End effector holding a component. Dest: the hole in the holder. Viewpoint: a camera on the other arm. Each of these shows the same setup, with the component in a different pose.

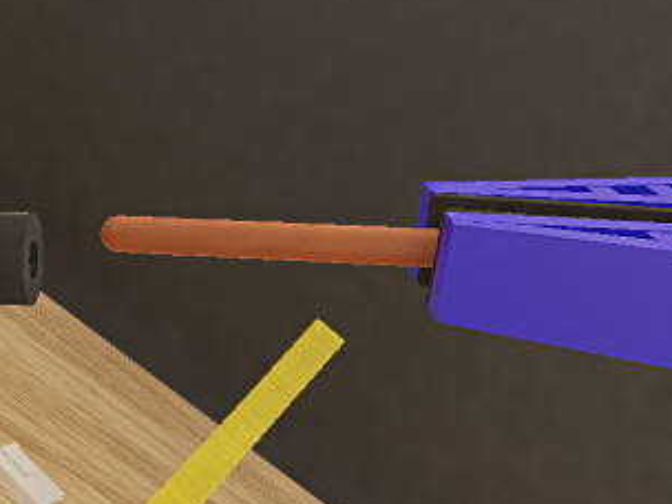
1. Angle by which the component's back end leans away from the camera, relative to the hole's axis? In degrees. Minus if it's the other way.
1
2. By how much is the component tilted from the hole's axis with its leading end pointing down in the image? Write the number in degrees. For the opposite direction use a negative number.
-2
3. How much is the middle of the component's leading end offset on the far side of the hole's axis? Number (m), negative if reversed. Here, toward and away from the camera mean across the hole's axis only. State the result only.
0.002
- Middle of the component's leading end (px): (101, 233)

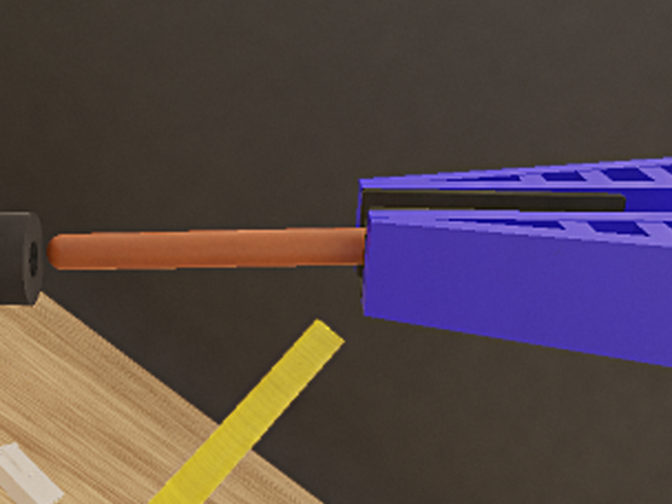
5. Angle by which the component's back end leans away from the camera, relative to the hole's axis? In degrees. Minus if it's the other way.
5
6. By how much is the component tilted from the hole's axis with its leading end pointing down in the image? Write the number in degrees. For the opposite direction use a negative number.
2
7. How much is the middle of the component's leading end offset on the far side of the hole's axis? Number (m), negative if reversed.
0.003
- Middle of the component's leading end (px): (46, 252)

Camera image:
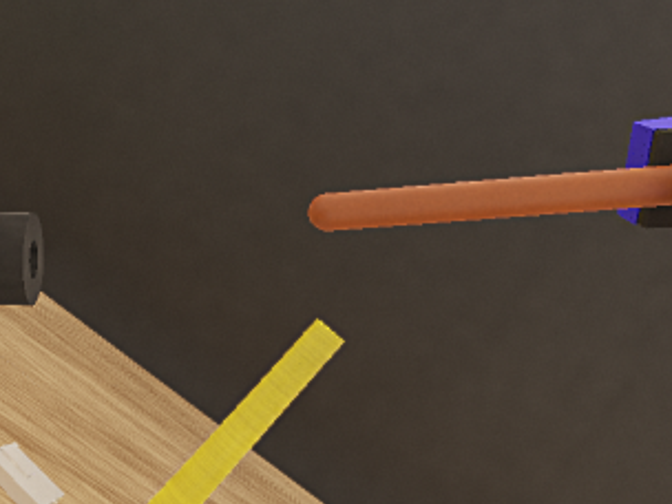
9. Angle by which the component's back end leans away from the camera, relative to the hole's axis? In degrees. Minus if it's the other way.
0
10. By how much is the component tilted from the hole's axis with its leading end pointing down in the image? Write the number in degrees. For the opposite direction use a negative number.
5
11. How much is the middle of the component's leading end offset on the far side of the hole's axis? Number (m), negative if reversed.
0.005
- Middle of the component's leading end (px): (308, 213)

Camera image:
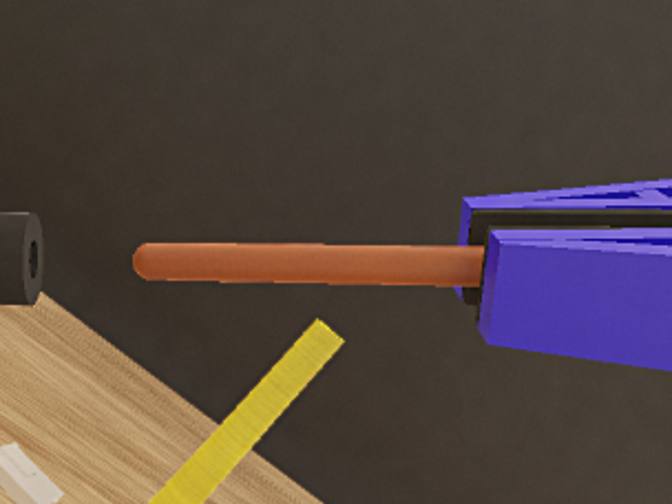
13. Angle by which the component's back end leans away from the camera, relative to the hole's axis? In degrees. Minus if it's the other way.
0
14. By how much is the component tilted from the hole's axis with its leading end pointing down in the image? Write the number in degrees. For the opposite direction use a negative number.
0
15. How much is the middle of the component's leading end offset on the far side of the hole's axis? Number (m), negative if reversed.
0.000
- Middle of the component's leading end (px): (133, 260)

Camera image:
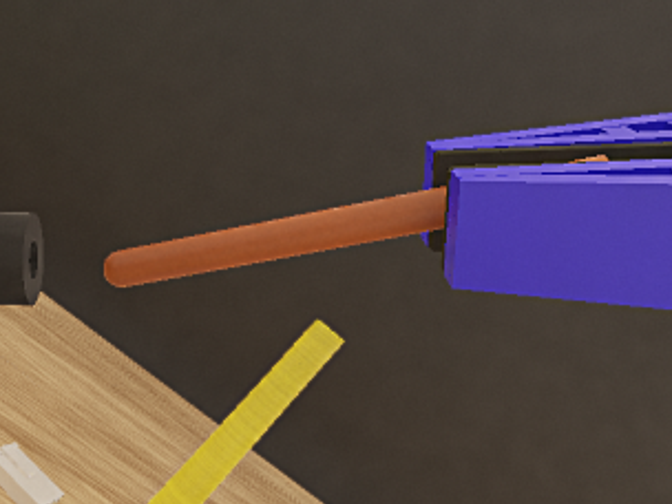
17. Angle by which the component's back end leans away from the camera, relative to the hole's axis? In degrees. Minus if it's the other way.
-9
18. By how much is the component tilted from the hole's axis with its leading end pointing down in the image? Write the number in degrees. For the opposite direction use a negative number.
11
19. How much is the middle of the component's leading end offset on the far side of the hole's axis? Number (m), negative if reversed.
0.002
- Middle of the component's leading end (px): (104, 272)
